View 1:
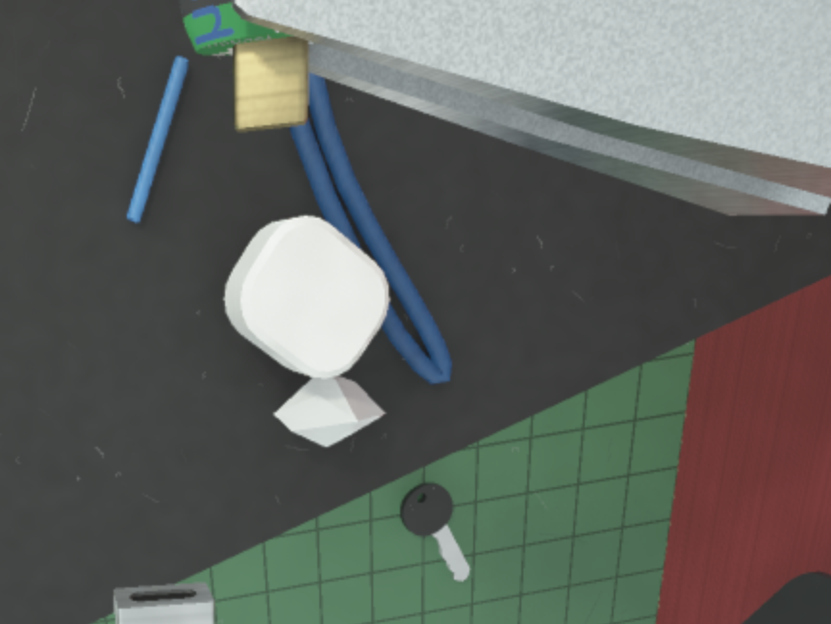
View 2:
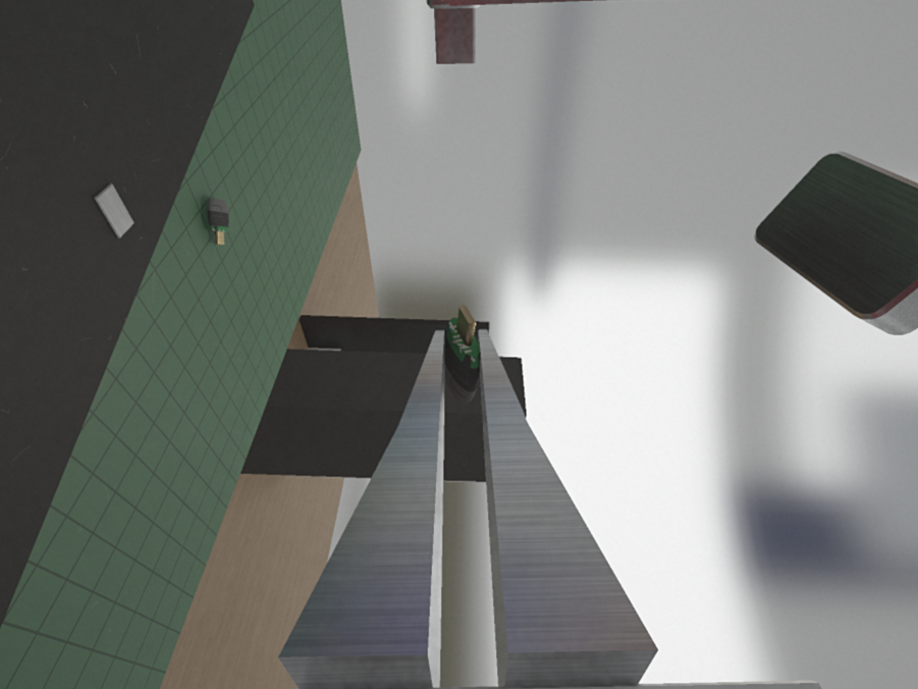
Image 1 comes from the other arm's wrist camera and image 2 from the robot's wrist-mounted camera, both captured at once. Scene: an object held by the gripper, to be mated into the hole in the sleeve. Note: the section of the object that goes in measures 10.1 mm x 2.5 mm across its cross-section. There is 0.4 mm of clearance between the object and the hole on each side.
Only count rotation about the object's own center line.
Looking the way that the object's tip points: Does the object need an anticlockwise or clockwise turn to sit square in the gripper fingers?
Anticlockwise
